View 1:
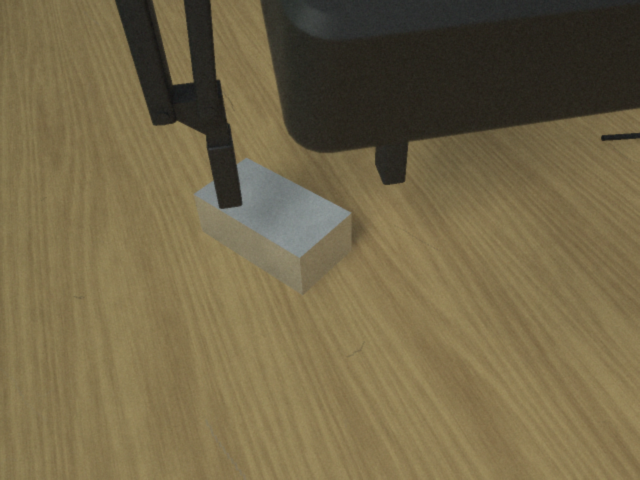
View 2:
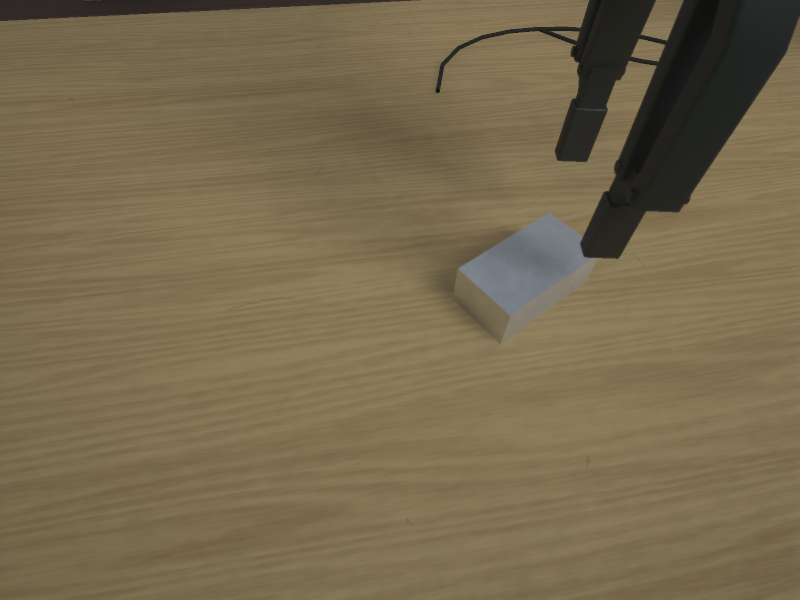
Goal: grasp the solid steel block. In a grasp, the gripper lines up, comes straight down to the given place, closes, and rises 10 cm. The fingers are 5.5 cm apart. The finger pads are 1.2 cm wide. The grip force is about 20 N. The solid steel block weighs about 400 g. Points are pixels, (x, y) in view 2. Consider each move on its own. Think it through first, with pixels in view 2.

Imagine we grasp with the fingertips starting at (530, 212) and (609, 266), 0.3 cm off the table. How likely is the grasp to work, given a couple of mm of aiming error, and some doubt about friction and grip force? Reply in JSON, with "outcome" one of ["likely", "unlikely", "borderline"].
Way in: clear.
Between the pads: nothing. They close 0.8 cm to the side of it.
Answer: {"outcome": "unlikely"}

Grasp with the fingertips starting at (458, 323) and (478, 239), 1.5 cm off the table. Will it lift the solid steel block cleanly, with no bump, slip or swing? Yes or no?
Way in: clear.
The fingers overlap it by 0.8 cm from their tips.
They meet a corner or a slope.
That's too steep for friction to hold.
Answer: No

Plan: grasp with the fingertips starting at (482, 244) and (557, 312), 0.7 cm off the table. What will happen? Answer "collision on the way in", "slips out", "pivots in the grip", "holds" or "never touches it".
Way in: clear.
The fingers overlap it by 1.7 cm from their tips.
Width at the pads: 3.3 cm
Once gripped, the pads press on it head-on.
Weight: about 400 g
Center of mass: (525, 275), 0.0 cm horizontally from the middle of where it's gripped
The pads can hold that.
Answer: holds

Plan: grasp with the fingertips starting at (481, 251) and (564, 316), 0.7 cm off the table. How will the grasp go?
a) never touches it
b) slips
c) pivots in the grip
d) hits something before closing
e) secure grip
Way in: clear.
The fingers overlap it by 1.6 cm from their tips.
Width at the pads: 3.4 cm
Once gripped, the pads press on it head-on.
Weight: about 400 g
Center of mass: (525, 275), 0.2 cm horizontally from the middle of where it's gripped
The pads can hold that.
Answer: e

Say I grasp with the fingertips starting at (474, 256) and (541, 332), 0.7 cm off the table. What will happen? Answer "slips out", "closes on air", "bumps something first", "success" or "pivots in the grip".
Way in: clear.
The fingers overlap it by 1.7 cm from their tips.
Width at the pads: 3.5 cm
Once gripped, the pads press on it about 5° from head-on.
Weight: about 400 g
Center of mass: (525, 275), 1.2 cm horizontally from the middle of where it's gripped
The pads can hold that.
Answer: success
